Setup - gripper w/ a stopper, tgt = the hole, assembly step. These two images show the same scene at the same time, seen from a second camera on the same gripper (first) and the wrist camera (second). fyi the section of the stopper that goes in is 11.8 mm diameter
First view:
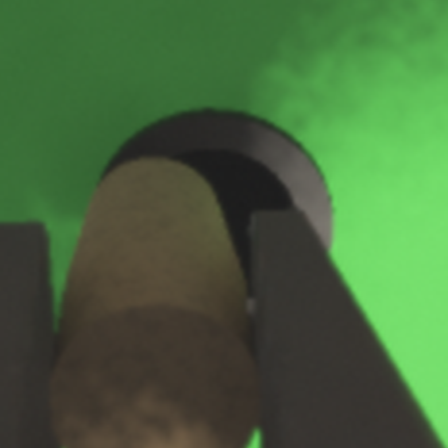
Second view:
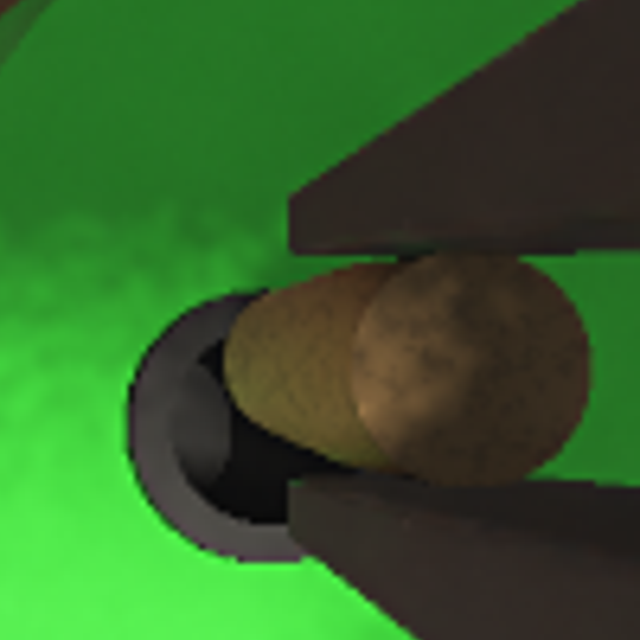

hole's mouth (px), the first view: (212, 228)
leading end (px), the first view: (153, 219)
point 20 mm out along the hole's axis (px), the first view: (207, 358)
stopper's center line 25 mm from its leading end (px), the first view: (155, 386)
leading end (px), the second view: (299, 361)
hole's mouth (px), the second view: (268, 426)
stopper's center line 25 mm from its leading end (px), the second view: (458, 368)
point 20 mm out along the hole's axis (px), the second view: (386, 424)
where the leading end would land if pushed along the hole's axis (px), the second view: (291, 362)
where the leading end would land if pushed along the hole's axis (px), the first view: (154, 211)
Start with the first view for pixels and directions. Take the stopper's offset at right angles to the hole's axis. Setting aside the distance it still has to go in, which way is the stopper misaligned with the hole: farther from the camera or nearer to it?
Nearer
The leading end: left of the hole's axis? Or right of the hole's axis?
left
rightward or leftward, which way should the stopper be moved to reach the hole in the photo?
rightward
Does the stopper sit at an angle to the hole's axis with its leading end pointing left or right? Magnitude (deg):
left, 2.5°
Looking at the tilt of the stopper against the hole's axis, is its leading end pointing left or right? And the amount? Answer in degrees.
left, 2.5°
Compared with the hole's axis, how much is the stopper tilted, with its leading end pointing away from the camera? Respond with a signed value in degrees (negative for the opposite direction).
0.2
